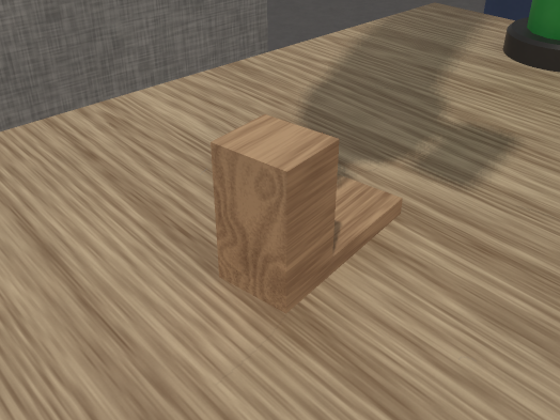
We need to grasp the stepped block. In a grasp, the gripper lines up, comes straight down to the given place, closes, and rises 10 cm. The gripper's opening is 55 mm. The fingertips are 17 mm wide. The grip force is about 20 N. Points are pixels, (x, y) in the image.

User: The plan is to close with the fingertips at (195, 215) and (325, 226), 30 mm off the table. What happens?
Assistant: A finger hits the stepped block on the way in.
